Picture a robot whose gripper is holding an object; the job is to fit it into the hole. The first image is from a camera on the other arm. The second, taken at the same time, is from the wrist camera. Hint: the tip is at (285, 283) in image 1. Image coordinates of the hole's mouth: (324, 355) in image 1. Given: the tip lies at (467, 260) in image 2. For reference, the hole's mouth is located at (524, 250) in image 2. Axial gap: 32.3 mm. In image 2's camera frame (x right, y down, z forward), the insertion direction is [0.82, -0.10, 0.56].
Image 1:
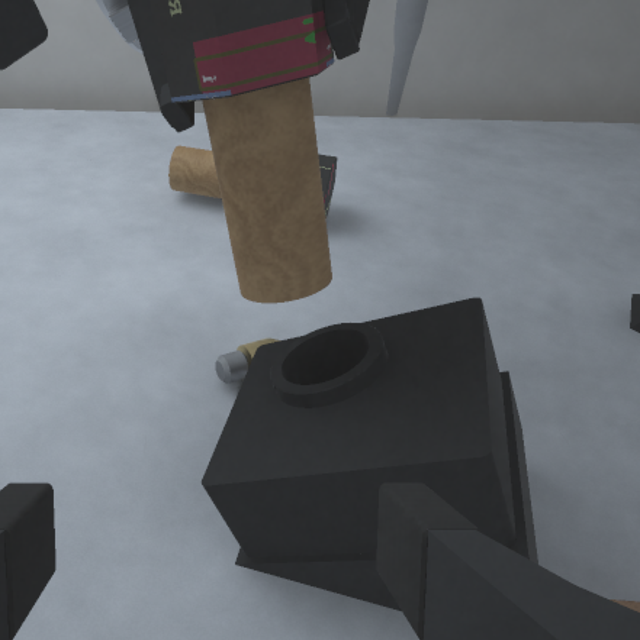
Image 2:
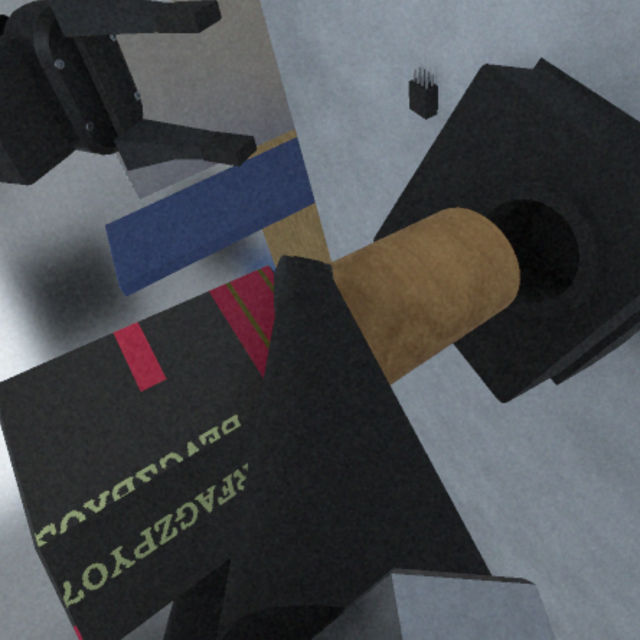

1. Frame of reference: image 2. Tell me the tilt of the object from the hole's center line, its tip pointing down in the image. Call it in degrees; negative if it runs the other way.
-11

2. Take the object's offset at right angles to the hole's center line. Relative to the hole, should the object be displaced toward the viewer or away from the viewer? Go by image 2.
Away from the viewer

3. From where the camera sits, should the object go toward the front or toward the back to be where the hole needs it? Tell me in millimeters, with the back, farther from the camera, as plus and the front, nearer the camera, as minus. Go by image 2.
+2.2 mm

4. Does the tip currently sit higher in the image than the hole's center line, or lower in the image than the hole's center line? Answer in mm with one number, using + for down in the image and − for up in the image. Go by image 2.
-1.5

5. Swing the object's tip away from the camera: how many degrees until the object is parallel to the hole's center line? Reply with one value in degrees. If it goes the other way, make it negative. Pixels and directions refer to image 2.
8
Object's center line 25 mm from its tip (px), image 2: (406, 295)
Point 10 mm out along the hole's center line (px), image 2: (506, 255)
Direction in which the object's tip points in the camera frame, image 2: [0.82, -0.31, 0.48]
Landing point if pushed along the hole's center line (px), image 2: (528, 244)
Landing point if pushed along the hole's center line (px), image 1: (317, 357)

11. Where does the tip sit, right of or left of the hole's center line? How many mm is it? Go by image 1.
2.6 mm left

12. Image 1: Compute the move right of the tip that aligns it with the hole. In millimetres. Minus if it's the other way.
2.6
